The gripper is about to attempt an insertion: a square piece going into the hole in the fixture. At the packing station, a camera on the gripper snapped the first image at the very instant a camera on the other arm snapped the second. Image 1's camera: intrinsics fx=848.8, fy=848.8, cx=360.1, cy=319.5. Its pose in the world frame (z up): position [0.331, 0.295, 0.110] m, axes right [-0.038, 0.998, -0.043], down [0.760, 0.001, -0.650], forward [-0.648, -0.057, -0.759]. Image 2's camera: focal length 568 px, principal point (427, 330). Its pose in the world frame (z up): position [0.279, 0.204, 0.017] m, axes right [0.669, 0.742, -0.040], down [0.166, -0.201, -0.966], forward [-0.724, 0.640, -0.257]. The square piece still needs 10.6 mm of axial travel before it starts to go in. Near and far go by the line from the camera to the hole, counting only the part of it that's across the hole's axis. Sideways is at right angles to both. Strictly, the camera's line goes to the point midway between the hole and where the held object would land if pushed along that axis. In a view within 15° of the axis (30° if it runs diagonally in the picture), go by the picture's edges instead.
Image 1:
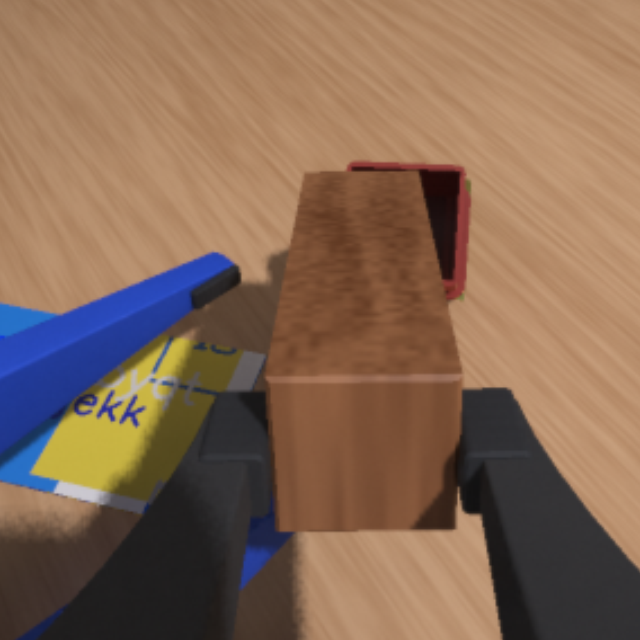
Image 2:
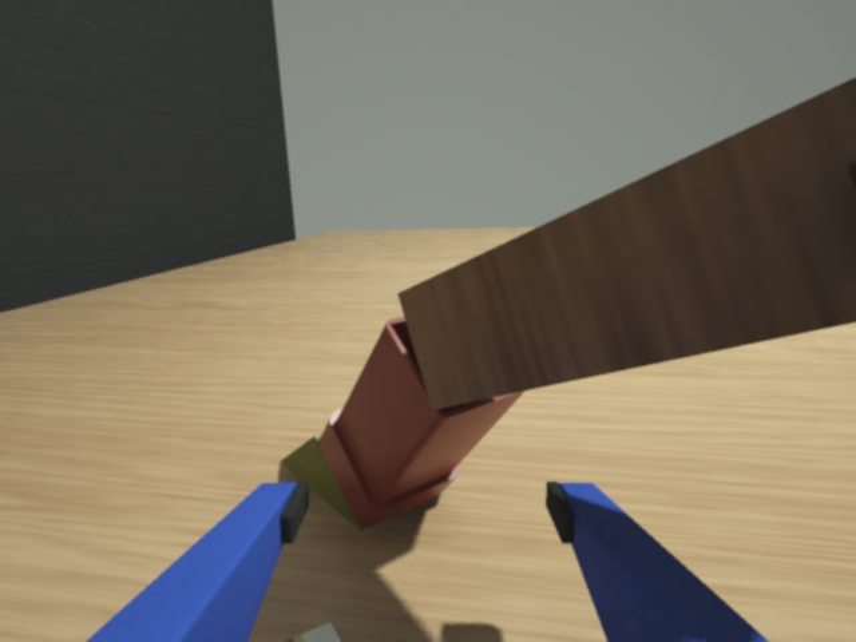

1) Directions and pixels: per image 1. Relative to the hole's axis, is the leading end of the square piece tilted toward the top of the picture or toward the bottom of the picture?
up

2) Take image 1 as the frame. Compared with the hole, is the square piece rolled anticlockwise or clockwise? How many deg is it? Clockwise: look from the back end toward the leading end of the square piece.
3° anticlockwise

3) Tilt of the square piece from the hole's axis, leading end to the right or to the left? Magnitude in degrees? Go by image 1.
6° left

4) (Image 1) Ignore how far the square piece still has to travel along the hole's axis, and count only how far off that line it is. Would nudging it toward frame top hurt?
No

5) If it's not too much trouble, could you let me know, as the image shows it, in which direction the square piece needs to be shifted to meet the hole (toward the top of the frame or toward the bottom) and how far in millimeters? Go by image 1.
Toward the top of the frame, 1.3 mm
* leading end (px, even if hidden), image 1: (361, 224)
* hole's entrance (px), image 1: (402, 223)
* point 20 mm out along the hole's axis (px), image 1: (396, 212)
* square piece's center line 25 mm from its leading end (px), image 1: (362, 269)
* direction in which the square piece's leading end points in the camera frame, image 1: [0.00, -0.45, 0.90]
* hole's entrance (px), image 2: (458, 355)
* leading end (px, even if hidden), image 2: (454, 340)
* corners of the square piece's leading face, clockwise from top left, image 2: (398, 297), (473, 283), (503, 379), (431, 406)
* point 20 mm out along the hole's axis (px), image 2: (497, 299)
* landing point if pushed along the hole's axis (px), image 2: (435, 368)
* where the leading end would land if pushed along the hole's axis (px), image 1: (366, 229)

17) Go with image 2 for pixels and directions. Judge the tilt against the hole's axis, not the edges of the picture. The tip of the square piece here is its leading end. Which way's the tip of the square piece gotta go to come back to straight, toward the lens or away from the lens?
Toward

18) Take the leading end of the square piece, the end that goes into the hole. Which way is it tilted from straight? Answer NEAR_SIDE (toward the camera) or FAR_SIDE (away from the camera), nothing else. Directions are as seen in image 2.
FAR_SIDE

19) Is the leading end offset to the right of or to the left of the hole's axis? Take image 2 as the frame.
left

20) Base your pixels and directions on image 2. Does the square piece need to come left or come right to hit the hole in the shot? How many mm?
Right, 2.6 mm

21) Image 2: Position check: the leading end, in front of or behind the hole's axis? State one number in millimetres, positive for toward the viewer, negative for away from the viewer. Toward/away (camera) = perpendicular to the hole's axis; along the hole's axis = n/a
7.9

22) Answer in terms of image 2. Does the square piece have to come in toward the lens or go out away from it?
out

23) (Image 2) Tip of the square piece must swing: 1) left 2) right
2

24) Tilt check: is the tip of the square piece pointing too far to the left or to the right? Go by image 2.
left
